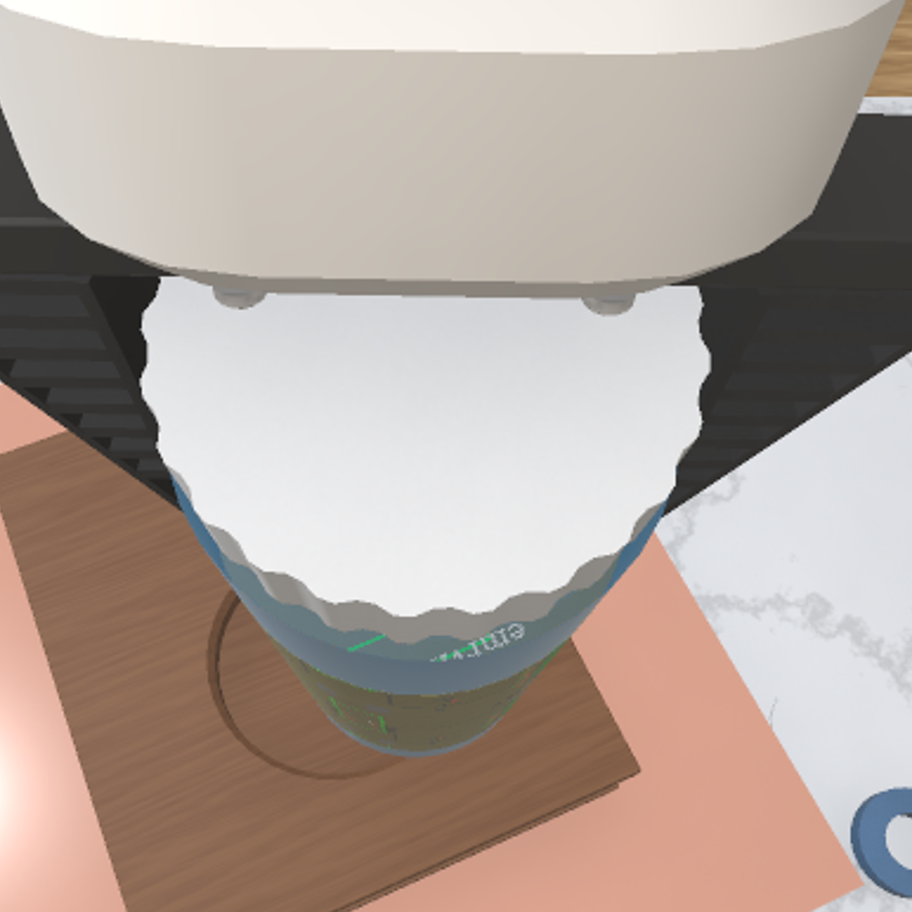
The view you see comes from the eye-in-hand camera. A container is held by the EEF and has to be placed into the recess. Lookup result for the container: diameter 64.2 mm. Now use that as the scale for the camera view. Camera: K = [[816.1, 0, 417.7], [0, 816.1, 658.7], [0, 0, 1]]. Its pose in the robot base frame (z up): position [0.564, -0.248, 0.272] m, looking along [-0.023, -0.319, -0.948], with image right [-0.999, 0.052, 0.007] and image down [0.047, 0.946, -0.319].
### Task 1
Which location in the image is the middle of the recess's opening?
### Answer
(336, 651)
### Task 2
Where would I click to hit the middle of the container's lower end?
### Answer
(415, 644)
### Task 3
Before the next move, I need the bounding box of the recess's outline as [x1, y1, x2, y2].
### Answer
[213, 540, 459, 772]
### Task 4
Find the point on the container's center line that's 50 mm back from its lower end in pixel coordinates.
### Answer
(416, 595)
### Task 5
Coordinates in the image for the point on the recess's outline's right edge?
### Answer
(458, 635)
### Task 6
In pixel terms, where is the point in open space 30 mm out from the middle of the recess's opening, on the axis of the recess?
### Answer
(326, 613)
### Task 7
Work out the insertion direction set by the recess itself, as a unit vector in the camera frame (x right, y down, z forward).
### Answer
[-0.01, 0.32, 0.95]
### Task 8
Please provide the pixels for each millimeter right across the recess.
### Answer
3.4
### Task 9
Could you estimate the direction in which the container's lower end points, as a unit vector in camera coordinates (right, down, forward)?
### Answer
[-0.01, 0.20, 0.98]
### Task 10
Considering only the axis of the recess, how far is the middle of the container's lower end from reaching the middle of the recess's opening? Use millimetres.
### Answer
8 mm
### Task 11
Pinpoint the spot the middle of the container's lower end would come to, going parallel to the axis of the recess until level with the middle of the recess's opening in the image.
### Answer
(415, 654)
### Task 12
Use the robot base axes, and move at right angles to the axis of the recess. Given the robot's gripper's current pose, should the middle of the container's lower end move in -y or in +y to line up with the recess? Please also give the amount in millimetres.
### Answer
-y, 2 mm
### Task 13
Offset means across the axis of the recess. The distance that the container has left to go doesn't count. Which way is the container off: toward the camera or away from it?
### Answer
Toward the camera, 4 mm.
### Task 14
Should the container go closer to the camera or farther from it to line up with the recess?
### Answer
Farther
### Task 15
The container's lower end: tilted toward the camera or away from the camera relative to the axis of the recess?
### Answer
away
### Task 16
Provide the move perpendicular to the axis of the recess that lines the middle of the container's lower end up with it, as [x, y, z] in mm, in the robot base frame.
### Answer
[23.0, -2.2, 0.0]
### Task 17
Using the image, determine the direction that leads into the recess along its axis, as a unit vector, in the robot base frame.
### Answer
[0.00, 0.00, -1.00]
